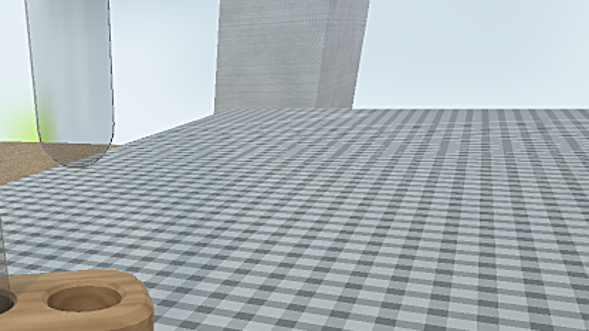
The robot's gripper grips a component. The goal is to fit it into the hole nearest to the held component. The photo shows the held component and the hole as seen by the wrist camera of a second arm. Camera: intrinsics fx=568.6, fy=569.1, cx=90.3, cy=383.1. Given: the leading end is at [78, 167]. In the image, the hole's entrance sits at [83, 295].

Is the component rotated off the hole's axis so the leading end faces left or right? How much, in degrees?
1° right

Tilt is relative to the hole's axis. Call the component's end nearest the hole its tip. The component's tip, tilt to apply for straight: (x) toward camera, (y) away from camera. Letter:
y

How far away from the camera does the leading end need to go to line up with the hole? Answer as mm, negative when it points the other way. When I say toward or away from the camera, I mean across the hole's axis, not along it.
-10.4

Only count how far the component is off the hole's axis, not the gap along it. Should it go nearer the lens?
Yes

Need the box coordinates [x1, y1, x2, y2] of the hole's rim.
[46, 281, 121, 310]

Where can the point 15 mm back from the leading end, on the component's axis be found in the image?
[73, 90]

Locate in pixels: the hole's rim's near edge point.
[84, 310]

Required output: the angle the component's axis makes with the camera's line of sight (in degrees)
84

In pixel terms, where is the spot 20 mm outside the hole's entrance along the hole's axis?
[78, 205]

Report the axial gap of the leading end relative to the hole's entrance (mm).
25.7

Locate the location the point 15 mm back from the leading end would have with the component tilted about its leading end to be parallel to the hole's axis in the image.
[74, 91]

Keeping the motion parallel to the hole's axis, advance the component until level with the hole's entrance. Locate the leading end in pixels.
[85, 279]
